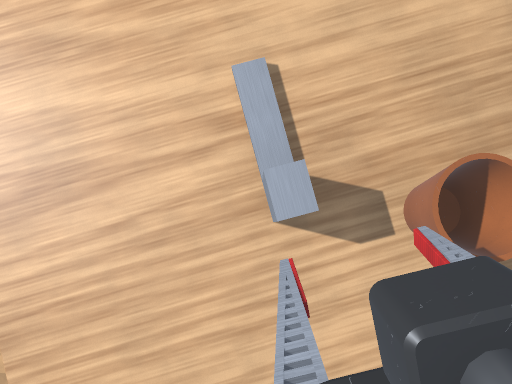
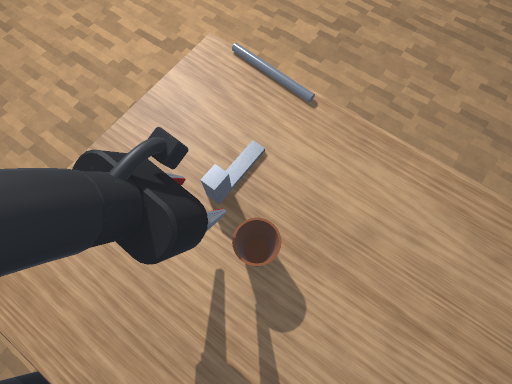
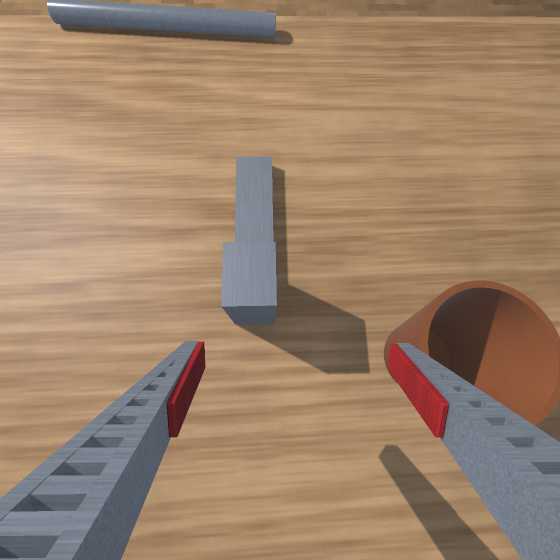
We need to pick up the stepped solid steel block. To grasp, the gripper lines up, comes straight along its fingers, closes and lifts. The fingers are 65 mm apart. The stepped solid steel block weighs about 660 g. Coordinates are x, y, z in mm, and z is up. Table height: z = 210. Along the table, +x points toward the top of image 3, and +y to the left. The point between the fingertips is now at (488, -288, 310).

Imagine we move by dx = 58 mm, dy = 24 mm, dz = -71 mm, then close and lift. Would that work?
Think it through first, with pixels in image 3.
Open fingertips: (195, 262) and (300, 264)
Their height above the table: 29 mm
Way in: clear.
The fingers overlap it by 43 mm from their tips.
Width at the pads: 27 mm
Once gripped, the pads press on it head-on.
Weight: about 660 g
Center of mass: (253, 261)
The pads can hold that.
Answer: Yes.

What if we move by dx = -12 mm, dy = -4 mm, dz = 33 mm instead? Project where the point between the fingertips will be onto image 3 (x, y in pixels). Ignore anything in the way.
(325, 400)

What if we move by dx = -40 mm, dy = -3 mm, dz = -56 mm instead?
(294, 442)
